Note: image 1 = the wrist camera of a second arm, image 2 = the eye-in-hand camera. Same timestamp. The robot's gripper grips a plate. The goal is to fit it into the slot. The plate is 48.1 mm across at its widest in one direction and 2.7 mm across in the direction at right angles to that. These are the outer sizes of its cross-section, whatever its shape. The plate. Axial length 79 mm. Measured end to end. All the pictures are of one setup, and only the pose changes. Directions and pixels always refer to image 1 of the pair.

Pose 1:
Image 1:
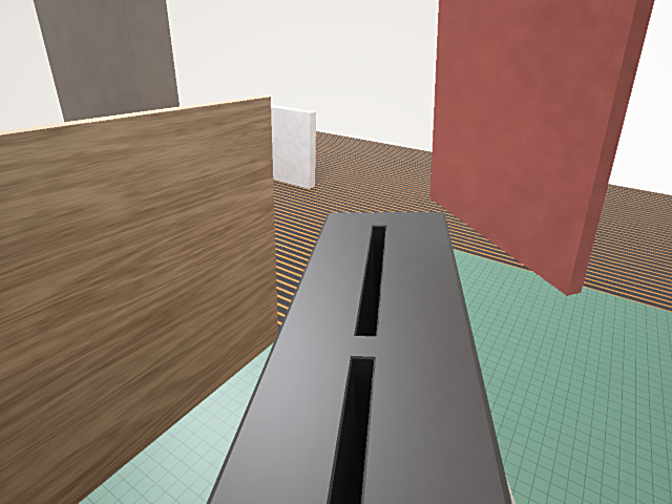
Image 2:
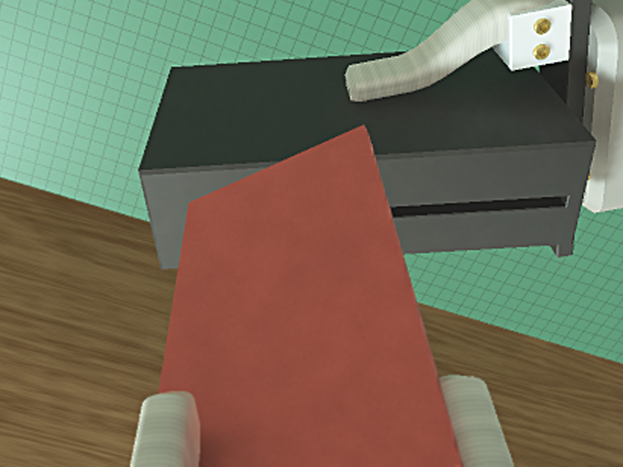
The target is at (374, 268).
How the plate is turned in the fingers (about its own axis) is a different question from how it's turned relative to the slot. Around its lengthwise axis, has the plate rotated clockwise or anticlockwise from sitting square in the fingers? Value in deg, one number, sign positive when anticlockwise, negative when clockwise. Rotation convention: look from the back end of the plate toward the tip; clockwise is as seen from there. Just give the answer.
24
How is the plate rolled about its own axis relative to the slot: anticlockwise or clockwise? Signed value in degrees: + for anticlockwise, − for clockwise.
24
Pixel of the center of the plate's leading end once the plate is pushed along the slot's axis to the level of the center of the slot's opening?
(483, 272)

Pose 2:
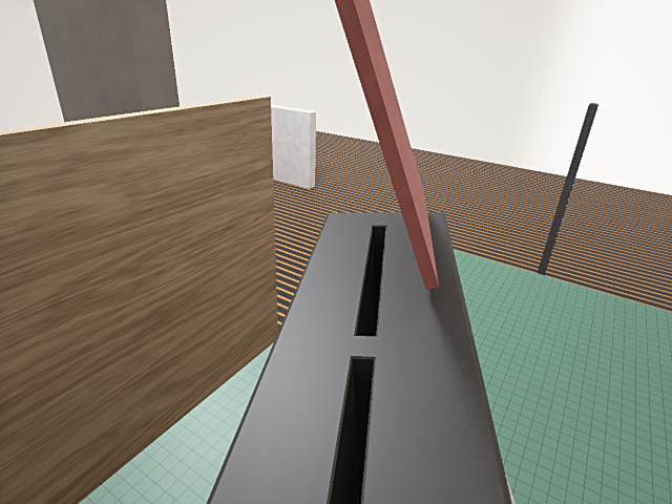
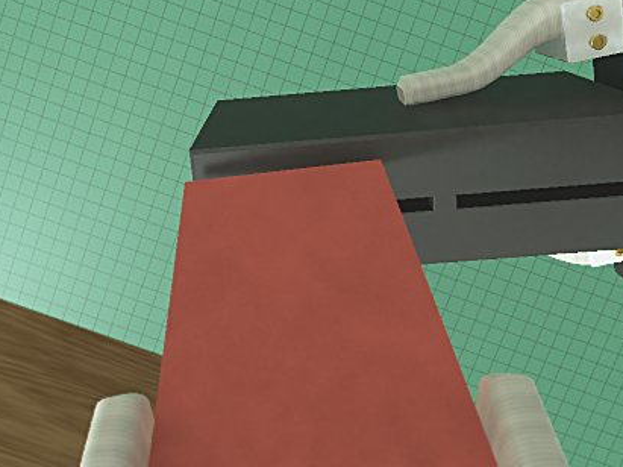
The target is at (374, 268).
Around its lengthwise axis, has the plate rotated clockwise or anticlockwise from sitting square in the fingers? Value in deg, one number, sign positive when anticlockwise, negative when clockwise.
1
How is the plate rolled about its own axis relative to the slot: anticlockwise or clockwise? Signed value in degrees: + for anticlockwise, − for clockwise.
1
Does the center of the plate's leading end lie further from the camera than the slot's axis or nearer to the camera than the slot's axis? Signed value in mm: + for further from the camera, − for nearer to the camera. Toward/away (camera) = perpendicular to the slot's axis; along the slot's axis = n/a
12.4
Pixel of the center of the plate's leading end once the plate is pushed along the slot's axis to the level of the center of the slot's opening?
(424, 244)

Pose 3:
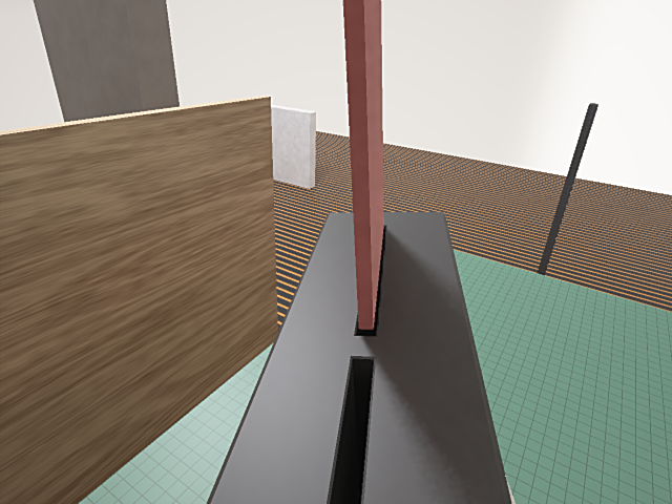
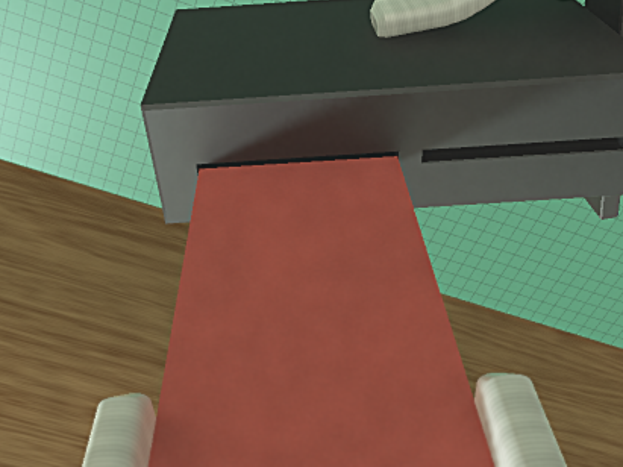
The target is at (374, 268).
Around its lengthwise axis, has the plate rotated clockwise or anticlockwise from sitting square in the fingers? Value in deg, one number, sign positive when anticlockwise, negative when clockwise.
0
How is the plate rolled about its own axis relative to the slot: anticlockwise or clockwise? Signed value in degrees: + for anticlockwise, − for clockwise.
0
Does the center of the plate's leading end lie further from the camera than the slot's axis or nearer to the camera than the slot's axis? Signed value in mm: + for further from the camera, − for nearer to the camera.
0.0
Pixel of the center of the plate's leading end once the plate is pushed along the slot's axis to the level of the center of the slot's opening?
(374, 268)

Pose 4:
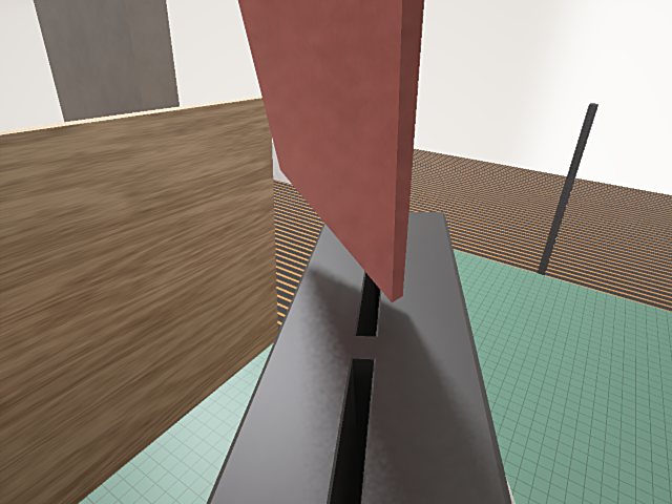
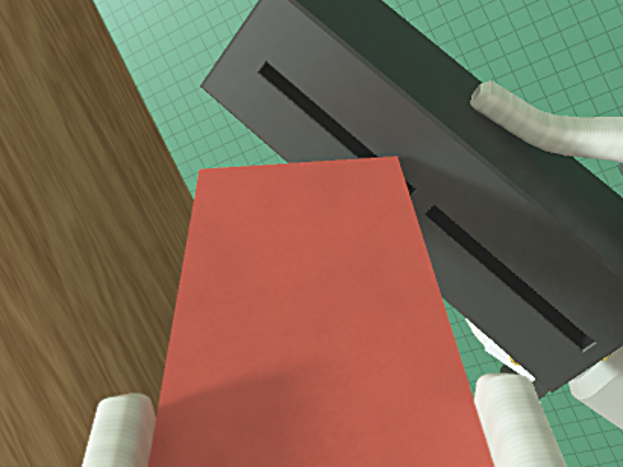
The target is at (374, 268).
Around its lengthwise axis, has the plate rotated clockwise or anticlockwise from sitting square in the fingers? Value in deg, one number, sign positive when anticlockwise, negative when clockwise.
0
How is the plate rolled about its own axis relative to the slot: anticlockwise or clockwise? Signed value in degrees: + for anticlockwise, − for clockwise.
38
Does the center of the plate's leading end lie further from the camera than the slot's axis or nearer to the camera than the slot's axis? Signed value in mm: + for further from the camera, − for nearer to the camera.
2.2
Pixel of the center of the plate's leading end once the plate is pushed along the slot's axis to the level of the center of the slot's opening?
(336, 265)

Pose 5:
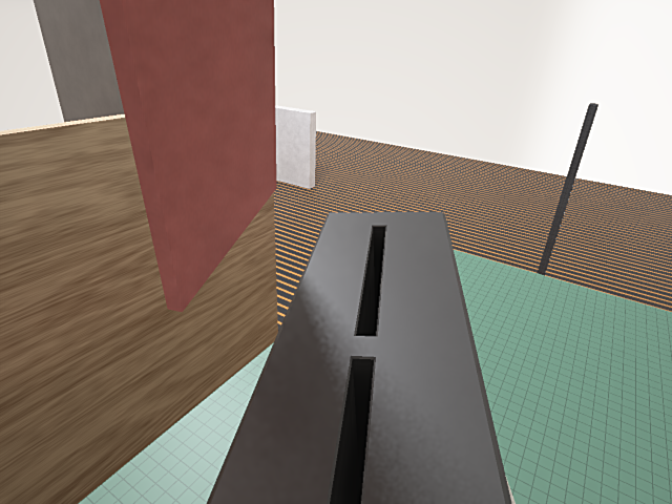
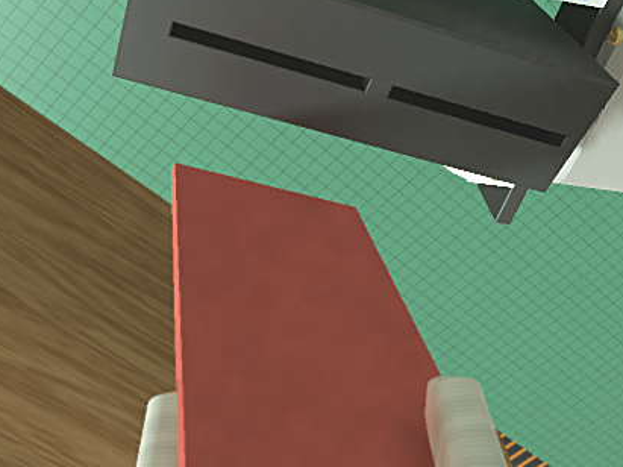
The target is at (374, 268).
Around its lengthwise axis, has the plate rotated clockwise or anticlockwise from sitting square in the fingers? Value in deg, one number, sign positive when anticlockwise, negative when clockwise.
-26
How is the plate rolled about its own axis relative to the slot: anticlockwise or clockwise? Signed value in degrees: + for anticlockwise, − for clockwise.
-4
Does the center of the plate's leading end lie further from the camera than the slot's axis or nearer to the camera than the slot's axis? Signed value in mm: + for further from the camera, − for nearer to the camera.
-0.5
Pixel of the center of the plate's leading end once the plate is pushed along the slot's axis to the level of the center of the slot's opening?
(243, 283)
